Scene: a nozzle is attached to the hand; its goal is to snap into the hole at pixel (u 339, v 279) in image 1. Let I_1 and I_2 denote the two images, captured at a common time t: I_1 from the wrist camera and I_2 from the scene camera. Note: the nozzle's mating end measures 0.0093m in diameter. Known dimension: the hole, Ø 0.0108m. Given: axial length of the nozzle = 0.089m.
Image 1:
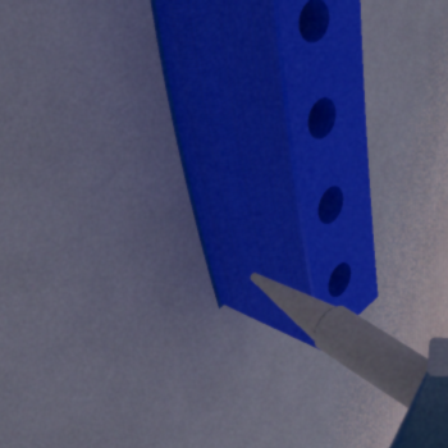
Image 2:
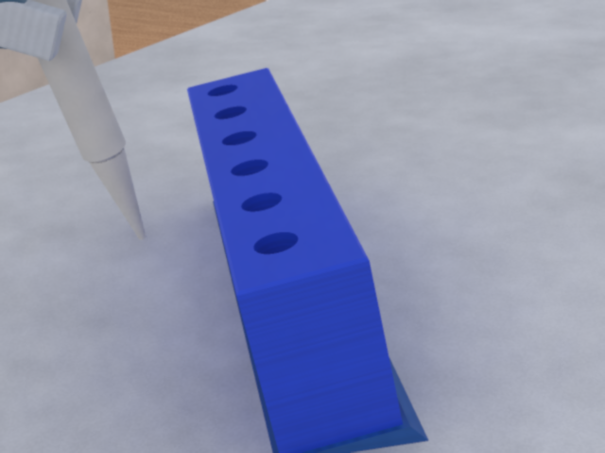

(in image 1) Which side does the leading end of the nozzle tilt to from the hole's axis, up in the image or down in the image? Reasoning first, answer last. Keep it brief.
Leading end at x=253, y=276
30 mm back along its center line: x=342, y=334
If it were straight, that would be at x=348, y=316
The difference has a component of 19.5 px down in the image
At about 4.53 px/mm, that's 19.5 / 4.53 = 4.3 mm
Its back end leans asin(4.3 / 30) = 8° that way, so its leading end points up in the image
Answer: up

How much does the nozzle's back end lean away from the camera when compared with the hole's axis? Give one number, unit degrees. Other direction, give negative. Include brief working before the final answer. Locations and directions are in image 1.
Leading end at x=253, y=276
30 mm back along its center line: x=342, y=334
If it were straight, that would be at x=348, y=316
The difference has a component of 1.8 px away from the camera
At about 2.32 px/mm, that's 1.8 / 2.32 = 0.8 mm
Its back end leans asin(0.8 / 30) = 2° that way, so its leading end points toward the camera
Answer: 2

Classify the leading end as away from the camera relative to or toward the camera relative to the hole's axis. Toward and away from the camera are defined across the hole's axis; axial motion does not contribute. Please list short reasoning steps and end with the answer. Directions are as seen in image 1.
Image 1: leading end at x=253, y=276, hole at x=339, y=279
Image 2: leading end at x=142, y=237, hole at x=275, y=242
Let g be the gap along the axis, d the offset away from image 1's camera, and s the offset downward in image 1
s ≈ 7.7 mm
In image 1 it looks -20.4 mm out along the axis: 0.84 g + 0.54 d - 0.01 s = -20.4
In image 2 it looks 9.3 mm out along the axis: 0.9 g - 0.3 d - 0.31 s = 9.3
Solving: g = 0.3 mm, d = -38.1 mm
Answer: toward
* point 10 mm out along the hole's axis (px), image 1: x=366, y=290
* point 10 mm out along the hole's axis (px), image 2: x=266, y=205
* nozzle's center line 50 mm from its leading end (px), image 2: x=66, y=63
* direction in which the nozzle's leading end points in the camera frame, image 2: [0.27, 0.80, 0.53]
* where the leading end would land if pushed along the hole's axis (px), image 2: x=142, y=238
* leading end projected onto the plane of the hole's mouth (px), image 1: x=252, y=275

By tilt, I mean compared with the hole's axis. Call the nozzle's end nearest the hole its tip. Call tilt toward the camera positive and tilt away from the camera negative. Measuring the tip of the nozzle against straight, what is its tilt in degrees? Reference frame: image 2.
-7°

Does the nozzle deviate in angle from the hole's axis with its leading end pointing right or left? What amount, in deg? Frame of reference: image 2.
right, 5°

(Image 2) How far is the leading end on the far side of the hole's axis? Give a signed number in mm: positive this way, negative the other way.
23.0

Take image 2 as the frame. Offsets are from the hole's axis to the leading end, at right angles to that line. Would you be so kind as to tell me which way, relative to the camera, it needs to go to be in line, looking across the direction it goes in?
Toward the camera
